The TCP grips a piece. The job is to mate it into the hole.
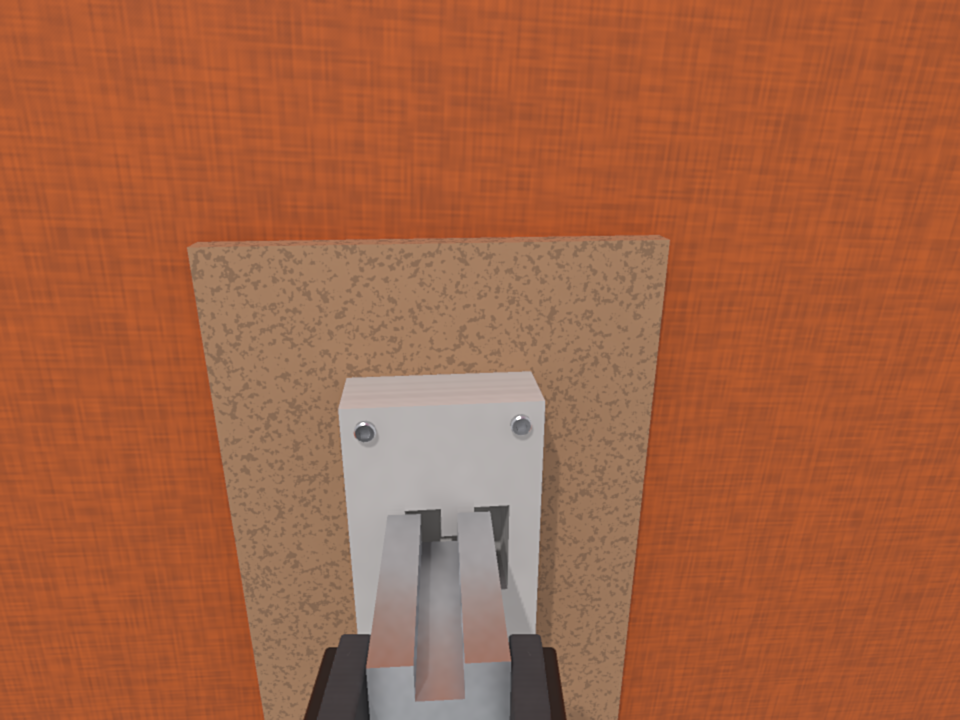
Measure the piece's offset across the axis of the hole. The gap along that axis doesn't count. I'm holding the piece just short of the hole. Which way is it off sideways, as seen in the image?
Left.
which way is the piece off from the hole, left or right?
left
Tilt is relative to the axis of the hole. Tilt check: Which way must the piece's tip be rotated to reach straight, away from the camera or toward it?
The tip must be rotated 1.6° toward the camera.
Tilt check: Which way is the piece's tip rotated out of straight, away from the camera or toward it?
The tip is rotated 1.6° away from the camera.
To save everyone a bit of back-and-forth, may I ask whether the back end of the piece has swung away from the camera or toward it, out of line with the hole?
Toward
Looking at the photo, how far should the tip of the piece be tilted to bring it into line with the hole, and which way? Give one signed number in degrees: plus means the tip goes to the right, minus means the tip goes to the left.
-2.0°
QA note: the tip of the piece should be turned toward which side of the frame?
Left
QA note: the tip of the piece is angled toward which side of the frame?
Right
